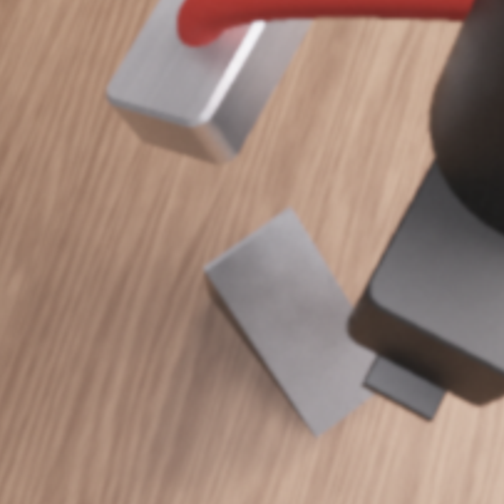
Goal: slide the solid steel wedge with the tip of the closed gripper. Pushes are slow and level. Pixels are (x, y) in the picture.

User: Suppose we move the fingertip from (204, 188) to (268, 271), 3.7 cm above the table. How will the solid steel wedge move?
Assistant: It slides along with almost no turn.
